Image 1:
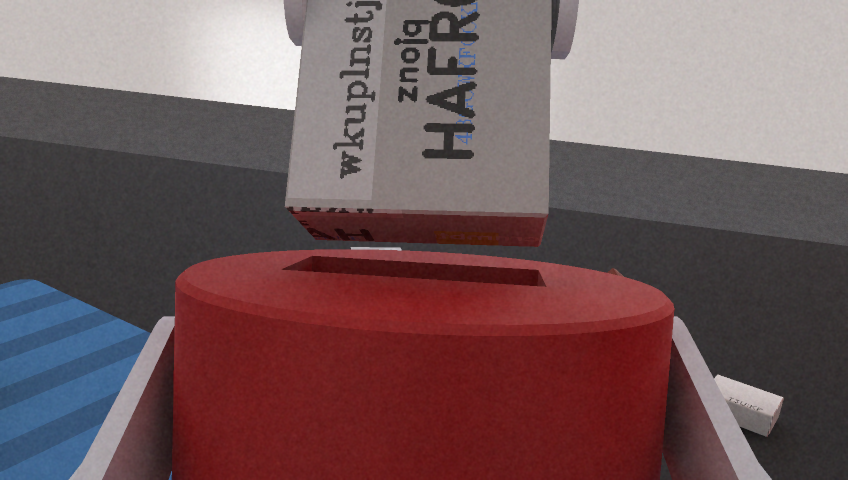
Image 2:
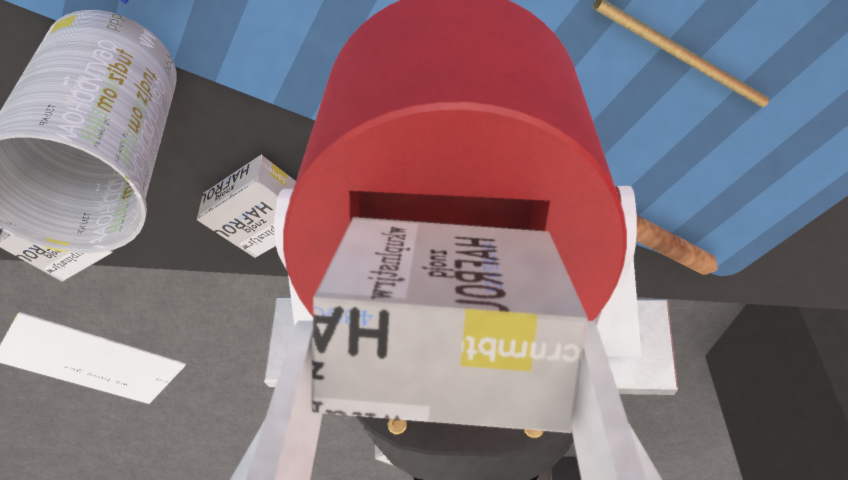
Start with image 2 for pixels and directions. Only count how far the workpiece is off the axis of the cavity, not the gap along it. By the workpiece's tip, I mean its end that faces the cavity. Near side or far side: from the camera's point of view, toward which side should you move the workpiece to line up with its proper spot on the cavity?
Near side
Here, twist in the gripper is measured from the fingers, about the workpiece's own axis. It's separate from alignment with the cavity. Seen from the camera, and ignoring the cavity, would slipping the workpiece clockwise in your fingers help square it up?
No
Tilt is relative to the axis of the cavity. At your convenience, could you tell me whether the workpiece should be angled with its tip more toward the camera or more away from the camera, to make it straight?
Toward
